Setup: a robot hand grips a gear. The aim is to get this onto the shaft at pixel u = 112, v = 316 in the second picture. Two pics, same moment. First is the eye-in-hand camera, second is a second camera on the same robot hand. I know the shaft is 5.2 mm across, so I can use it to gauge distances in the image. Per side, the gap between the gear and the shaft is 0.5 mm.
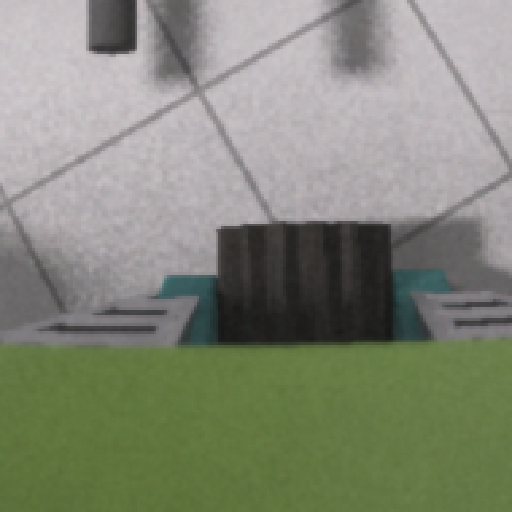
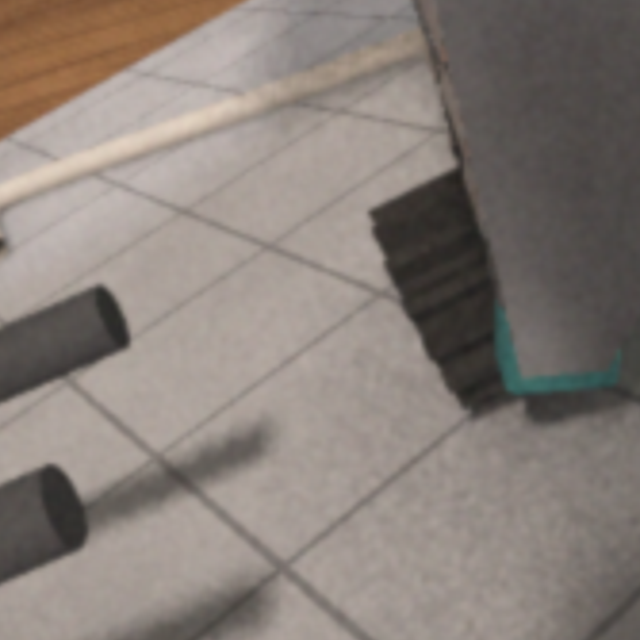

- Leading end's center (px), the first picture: x=303, y=227
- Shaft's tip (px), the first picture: x=112, y=49
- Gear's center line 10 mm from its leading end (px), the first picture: x=305, y=311
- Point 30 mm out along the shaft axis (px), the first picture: x=116, y=342
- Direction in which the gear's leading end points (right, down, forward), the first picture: [-0.02, -0.98, 0.21]
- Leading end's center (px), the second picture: x=420, y=309
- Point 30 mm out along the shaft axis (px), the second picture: x=488, y=152
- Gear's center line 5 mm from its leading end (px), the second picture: x=468, y=284
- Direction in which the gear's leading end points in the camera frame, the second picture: [-0.89, 0.45, 0.04]
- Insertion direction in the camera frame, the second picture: [-0.92, 0.40, 0.01]
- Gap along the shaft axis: 18 mm
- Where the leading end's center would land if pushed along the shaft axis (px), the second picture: x=236, y=389
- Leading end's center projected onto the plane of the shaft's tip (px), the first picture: x=298, y=74
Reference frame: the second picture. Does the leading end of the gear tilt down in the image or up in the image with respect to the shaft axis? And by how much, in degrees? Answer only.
Down, 3 degrees
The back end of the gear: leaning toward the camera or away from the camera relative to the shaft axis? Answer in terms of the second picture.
Toward
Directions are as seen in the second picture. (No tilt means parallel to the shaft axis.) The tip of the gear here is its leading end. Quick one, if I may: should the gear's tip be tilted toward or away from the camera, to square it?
Toward
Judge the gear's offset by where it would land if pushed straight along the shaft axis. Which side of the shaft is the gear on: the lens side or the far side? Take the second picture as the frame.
the far side
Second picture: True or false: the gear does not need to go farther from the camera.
True
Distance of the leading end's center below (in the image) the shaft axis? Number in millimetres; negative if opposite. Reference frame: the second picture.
9
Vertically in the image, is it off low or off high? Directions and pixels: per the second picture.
Low
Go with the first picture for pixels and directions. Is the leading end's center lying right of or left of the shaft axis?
Right
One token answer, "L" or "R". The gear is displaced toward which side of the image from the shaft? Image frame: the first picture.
R
